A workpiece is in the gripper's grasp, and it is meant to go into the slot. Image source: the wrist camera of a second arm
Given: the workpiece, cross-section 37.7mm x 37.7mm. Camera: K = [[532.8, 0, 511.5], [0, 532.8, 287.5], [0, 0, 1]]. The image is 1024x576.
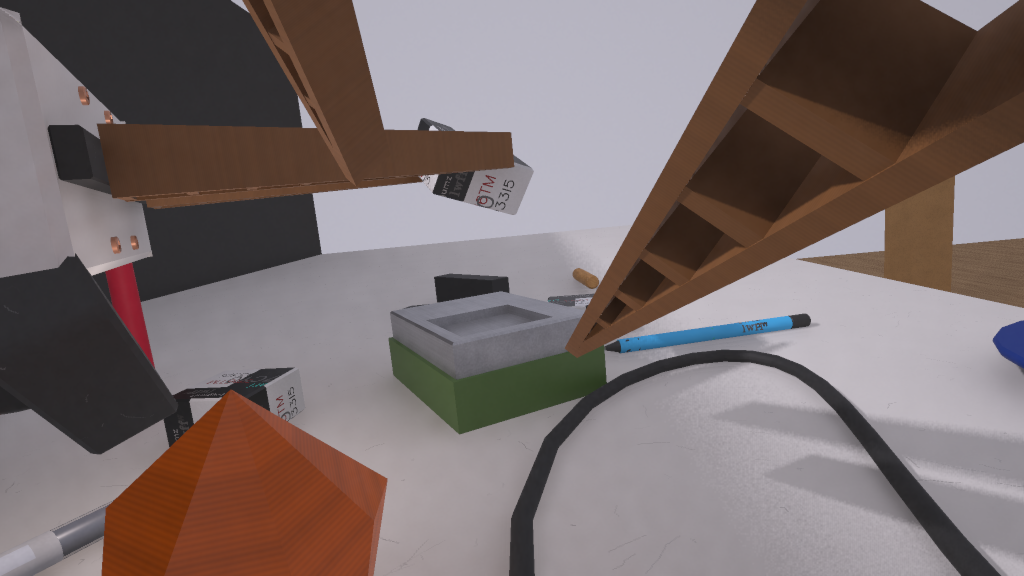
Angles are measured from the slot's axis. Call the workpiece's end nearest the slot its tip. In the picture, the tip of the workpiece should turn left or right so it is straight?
right
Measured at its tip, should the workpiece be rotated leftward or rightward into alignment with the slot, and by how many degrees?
Rightward, 26.1°
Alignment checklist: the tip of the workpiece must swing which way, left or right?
right
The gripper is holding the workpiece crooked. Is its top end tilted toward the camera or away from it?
toward
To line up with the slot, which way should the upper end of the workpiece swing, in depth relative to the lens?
Away from the lens
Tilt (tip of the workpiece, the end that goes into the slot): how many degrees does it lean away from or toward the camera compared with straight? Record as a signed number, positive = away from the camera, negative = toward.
15.7°
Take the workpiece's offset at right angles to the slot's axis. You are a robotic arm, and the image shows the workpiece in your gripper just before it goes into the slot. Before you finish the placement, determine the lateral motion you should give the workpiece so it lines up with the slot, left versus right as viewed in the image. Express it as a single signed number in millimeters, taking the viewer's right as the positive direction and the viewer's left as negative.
+5.8 mm
